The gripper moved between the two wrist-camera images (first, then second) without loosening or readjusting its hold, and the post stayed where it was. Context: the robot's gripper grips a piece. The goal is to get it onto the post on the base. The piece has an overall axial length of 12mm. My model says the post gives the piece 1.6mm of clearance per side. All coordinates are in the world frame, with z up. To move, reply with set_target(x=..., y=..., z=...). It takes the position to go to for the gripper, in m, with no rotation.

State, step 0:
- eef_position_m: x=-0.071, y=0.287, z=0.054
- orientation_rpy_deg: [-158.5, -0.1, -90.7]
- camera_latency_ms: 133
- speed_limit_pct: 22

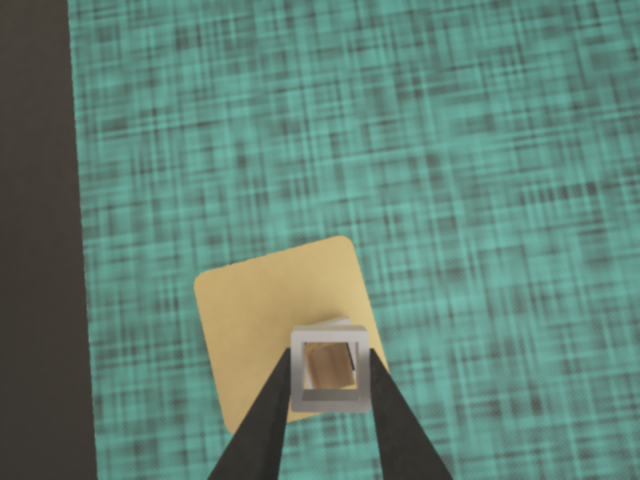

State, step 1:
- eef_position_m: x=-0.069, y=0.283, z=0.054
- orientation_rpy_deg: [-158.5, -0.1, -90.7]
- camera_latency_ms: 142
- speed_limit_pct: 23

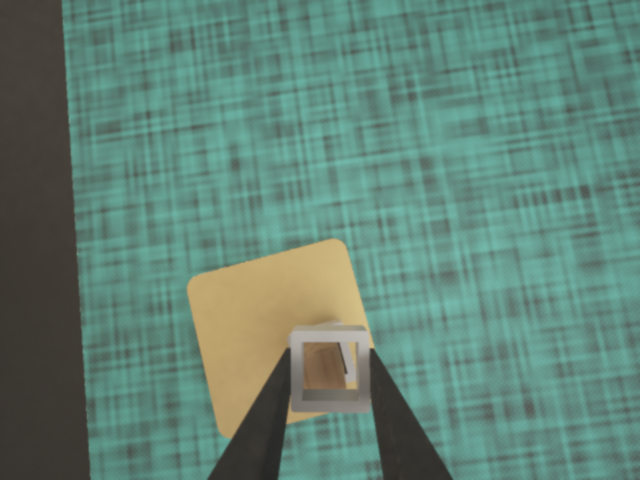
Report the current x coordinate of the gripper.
-0.069 m
